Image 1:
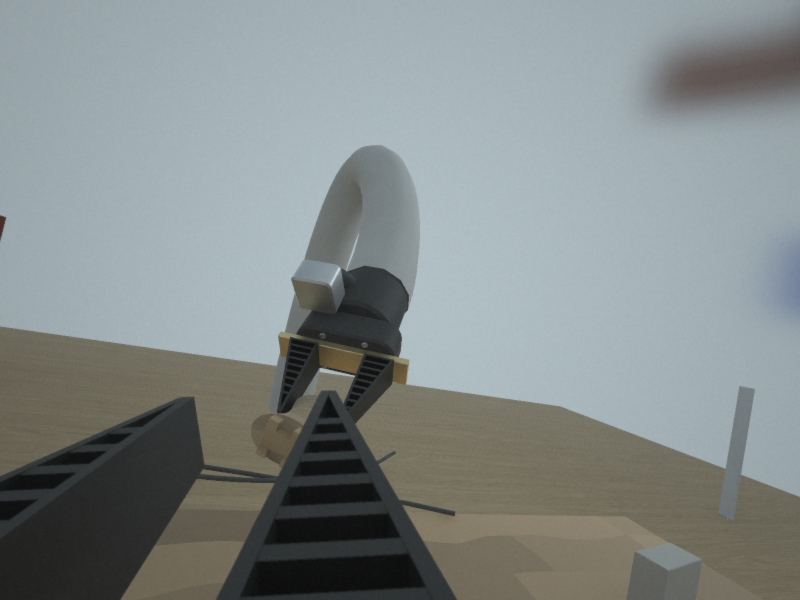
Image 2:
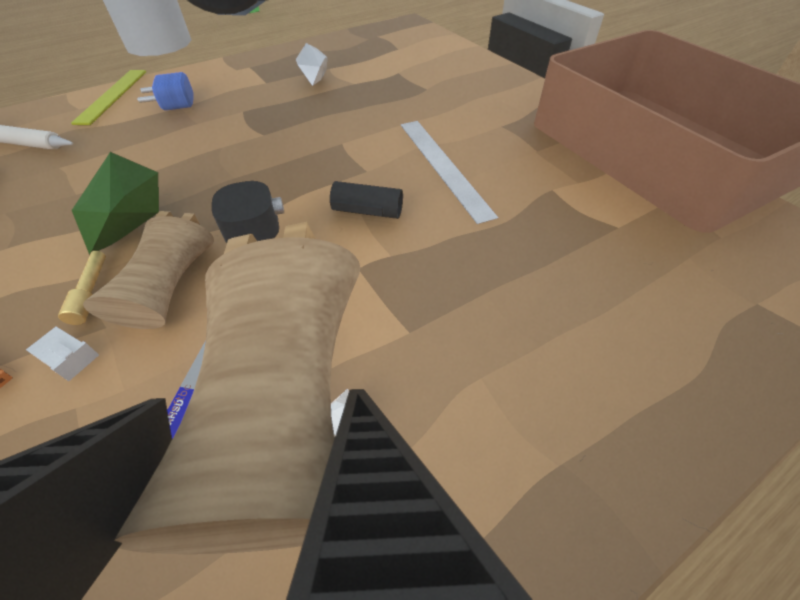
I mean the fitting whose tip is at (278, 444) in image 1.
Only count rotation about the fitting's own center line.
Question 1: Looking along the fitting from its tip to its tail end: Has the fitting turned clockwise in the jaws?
yes

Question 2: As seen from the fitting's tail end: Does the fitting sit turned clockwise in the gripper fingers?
no

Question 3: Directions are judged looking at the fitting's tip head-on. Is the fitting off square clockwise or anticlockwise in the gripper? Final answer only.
clockwise
